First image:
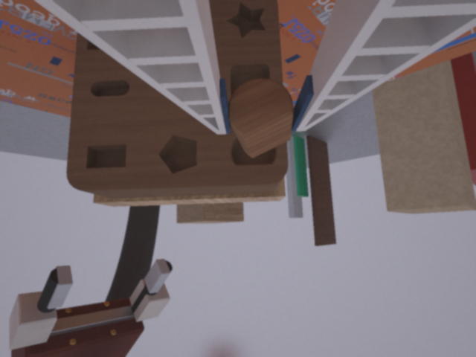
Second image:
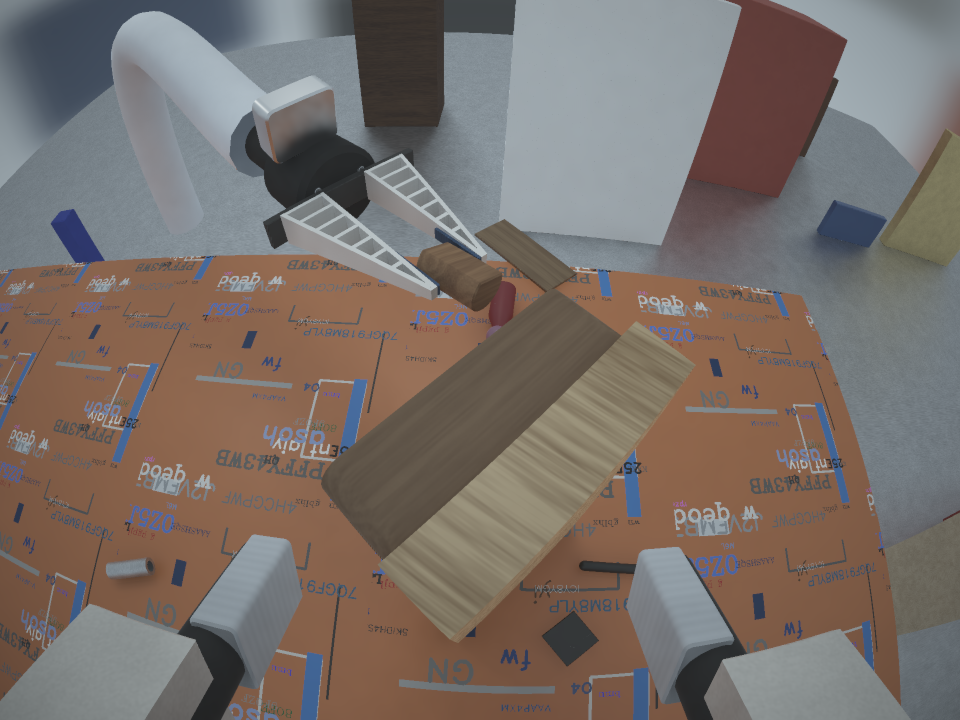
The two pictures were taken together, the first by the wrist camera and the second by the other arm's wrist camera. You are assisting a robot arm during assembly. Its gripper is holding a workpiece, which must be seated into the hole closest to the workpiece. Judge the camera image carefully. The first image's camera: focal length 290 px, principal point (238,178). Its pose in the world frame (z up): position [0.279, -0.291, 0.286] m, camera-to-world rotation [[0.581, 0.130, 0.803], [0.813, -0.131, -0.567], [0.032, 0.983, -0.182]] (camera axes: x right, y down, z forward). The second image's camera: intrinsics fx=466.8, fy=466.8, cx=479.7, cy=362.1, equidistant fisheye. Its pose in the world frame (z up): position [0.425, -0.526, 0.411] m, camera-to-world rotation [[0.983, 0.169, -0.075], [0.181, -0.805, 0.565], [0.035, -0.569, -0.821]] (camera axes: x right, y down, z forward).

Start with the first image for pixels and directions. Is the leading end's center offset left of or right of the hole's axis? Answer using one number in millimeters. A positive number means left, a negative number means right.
-5
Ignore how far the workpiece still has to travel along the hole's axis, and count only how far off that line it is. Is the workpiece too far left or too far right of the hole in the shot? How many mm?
Right, 5 mm
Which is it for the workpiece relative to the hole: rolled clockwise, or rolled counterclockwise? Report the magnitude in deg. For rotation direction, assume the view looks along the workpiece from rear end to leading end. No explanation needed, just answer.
Counterclockwise, 23°
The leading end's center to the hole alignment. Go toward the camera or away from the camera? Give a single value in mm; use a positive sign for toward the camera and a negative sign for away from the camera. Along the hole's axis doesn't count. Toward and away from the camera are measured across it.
-1
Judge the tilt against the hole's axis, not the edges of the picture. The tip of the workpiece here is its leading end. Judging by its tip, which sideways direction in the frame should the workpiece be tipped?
Left
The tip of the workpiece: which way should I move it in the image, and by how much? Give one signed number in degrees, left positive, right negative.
7°
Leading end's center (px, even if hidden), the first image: (265,137)
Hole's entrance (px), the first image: (253,150)
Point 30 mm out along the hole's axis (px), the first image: (254,135)
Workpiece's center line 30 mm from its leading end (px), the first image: (261,116)
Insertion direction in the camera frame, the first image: [0.02, 0.18, 0.98]
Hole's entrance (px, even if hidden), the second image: (527,332)
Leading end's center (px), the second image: (488,290)
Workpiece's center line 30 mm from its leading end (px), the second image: (443,263)
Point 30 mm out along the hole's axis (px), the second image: (482,299)
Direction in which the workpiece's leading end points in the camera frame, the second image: [0.79, 0.53, -0.30]
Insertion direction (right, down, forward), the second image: [0.71, 0.59, -0.38]
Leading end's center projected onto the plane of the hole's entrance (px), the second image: (534,324)
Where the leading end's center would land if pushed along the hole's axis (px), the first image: (261,153)
